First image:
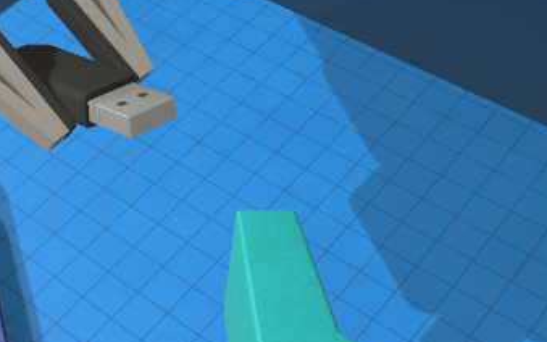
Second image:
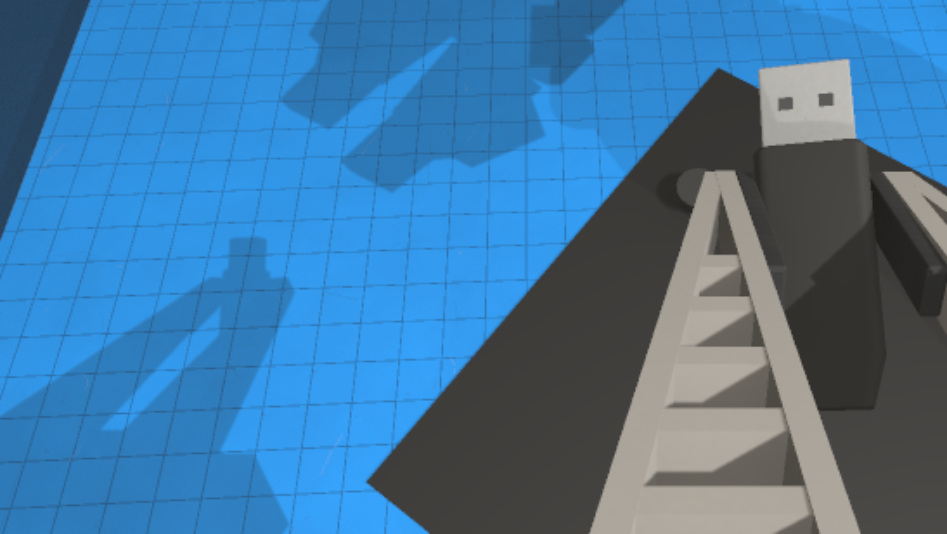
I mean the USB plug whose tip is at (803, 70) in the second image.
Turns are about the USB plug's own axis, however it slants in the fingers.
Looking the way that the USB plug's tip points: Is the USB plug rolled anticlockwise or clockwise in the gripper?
anticlockwise
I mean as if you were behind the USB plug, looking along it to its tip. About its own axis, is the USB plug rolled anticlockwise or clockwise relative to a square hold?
anticlockwise
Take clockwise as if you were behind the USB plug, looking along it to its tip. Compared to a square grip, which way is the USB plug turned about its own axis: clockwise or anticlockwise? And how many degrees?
anticlockwise, 14°
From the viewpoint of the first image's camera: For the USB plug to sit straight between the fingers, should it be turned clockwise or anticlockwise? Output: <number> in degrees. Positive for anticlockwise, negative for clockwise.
14
